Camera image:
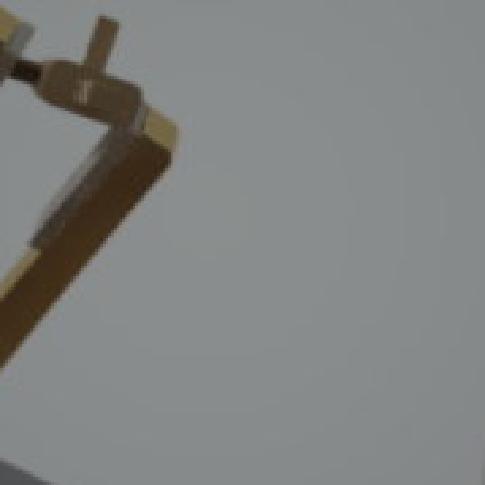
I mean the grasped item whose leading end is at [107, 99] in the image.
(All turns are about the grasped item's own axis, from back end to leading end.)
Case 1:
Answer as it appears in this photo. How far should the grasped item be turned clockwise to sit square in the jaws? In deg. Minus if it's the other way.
14

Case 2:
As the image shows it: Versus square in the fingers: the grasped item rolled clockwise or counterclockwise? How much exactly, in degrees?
Counterclockwise, 14°
